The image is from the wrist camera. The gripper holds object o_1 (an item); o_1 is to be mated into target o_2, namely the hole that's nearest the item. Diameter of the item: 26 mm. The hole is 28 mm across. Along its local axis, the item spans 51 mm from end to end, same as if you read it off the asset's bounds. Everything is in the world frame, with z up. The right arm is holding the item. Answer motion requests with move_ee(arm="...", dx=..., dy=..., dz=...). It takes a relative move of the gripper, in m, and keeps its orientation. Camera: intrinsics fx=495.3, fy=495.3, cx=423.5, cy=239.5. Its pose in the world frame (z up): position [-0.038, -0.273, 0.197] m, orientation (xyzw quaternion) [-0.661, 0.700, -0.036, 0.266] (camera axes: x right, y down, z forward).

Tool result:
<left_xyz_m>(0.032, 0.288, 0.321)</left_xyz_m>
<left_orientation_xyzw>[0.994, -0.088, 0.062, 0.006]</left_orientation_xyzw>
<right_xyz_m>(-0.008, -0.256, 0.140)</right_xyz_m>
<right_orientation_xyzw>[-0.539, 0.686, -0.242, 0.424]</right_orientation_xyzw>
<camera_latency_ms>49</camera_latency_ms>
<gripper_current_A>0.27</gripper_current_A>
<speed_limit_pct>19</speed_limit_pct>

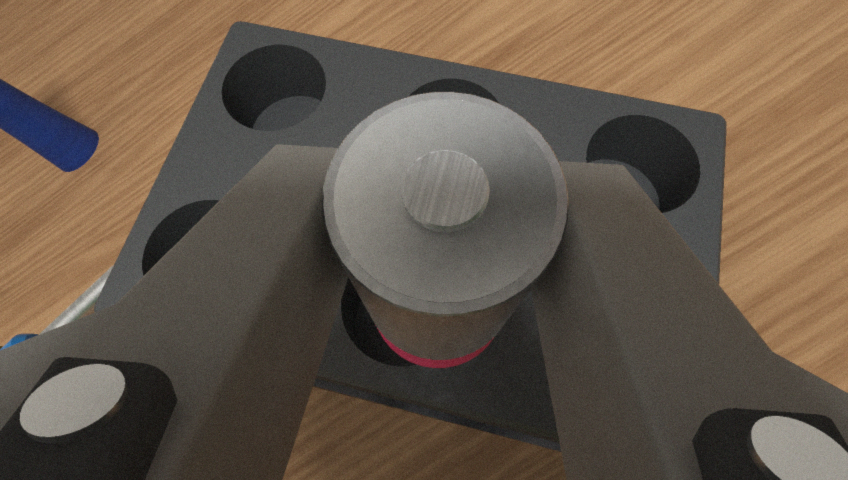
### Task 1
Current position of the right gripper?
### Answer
(-0.008, -0.256, 0.140)
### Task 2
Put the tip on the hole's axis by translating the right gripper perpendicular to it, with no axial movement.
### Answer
move_ee(arm="right", dx=0.003, dy=0.007, dz=0.003)
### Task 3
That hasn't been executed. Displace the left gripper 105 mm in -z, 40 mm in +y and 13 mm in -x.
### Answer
move_ee(arm="left", dx=-0.013, dy=0.040, dz=-0.105)
